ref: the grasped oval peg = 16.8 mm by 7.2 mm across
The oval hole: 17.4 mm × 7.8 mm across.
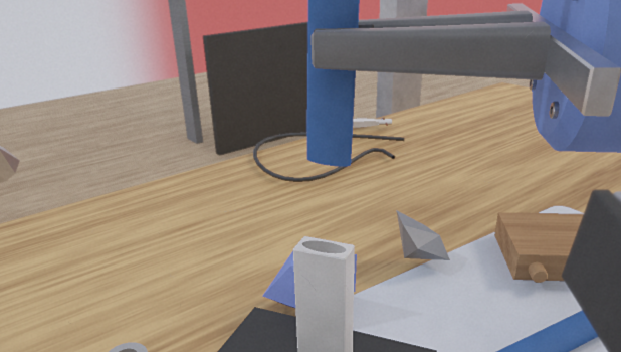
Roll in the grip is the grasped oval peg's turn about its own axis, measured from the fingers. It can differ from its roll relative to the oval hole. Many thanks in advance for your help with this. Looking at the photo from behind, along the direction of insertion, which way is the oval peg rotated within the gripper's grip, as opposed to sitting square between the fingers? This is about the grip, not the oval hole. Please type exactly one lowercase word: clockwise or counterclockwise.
clockwise

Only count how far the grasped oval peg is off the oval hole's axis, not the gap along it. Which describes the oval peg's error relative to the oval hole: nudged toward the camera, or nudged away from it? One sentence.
It's nudged away from the camera.

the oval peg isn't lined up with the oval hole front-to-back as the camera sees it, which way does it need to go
forward, toward the camera

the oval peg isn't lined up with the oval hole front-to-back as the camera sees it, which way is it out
back, away from the camera

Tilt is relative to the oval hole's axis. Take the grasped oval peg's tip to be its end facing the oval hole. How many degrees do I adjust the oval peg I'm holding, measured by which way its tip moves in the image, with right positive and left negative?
2°

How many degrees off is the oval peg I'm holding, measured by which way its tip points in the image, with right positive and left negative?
-2°

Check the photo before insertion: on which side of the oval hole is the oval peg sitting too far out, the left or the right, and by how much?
The right, 2.1 mm

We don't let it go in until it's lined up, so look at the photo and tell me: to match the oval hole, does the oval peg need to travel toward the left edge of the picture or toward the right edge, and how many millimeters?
Toward the left edge, 2.1 mm
